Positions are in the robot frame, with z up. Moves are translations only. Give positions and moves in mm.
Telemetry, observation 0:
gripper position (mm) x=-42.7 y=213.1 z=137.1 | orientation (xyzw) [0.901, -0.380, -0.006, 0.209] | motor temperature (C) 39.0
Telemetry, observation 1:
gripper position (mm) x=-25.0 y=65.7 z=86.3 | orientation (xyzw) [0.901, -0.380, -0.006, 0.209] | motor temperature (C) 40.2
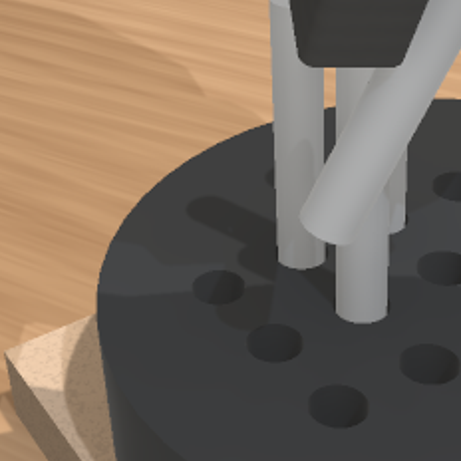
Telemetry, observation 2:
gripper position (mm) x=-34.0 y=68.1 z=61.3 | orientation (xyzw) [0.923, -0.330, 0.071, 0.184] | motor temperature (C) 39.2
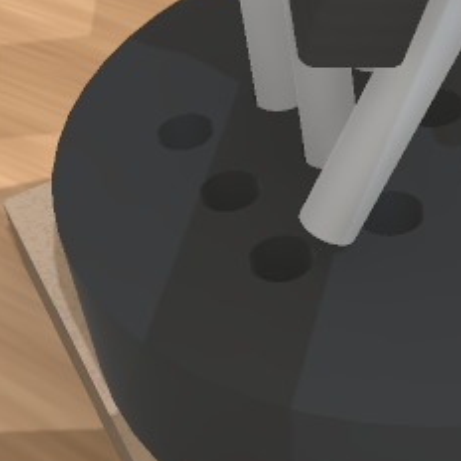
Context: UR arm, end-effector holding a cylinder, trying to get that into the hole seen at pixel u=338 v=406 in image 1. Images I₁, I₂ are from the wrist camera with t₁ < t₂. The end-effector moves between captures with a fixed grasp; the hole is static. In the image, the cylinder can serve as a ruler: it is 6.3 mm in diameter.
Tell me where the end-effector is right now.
x=-34.0 y=68.1 z=61.3
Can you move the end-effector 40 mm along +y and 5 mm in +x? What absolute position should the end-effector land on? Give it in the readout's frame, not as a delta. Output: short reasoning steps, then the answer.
Now at x=-34.0 y=68.1 z=61.3
Move by x=5.0 y=40.0 z=0.0
x: -34.0 + 5.0 = -29.0
y: 68.1 + 40.0 = 108.1
z: 61.3 + 0.0 = 61.3
Answer: x=-29.0 y=108.1 z=61.3
